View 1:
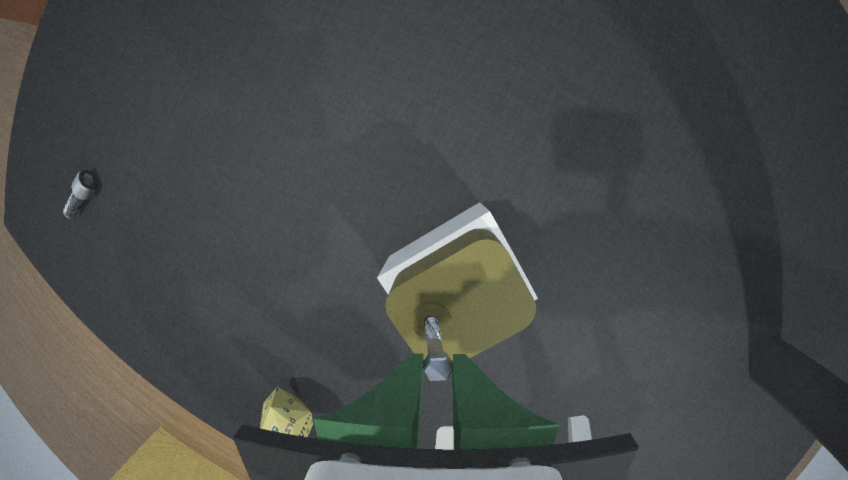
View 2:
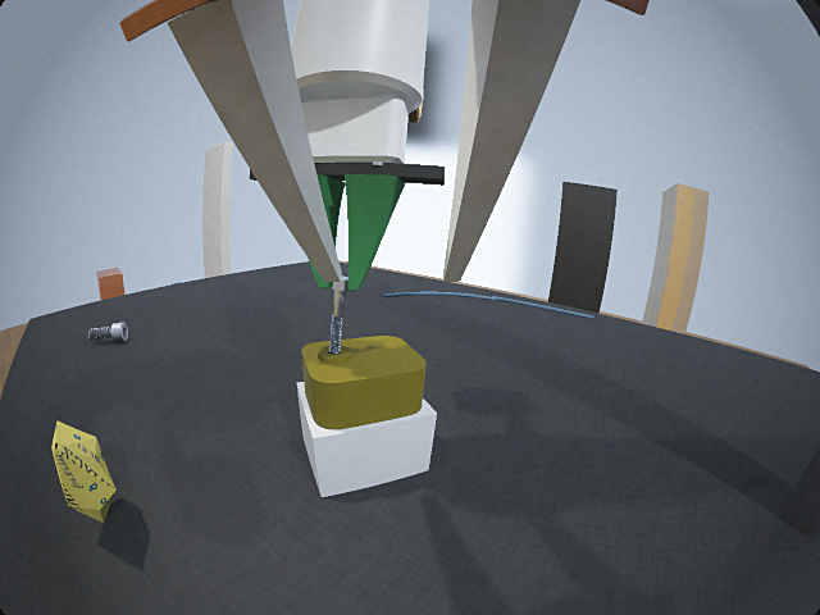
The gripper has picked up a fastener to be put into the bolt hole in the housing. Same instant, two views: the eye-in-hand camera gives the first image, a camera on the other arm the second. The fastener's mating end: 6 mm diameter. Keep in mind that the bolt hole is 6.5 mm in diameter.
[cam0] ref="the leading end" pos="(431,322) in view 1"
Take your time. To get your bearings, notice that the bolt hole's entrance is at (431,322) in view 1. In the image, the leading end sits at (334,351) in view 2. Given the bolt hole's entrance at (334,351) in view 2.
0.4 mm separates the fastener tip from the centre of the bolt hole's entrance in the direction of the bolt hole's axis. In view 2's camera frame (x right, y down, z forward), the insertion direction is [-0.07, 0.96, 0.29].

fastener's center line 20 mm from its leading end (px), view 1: (434,344)
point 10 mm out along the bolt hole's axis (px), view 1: (430,332)
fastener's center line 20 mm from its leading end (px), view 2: (338,314)
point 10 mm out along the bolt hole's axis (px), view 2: (334,333)
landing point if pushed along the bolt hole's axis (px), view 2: (334,351)
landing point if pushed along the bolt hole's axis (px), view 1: (431,322)
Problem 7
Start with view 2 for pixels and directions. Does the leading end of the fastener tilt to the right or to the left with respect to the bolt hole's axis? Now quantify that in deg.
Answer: 5 degrees left
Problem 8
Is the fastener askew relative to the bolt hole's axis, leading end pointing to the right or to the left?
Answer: left
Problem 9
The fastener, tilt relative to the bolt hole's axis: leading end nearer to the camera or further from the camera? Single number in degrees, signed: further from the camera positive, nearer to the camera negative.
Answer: 1
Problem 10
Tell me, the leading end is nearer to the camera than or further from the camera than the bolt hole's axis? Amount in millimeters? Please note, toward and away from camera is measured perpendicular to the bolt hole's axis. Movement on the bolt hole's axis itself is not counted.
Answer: 0.1 mm further
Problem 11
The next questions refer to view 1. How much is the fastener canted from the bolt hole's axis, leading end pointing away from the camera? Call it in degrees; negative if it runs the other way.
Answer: 1
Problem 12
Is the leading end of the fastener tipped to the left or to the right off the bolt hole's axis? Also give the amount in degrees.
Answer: 5 degrees left
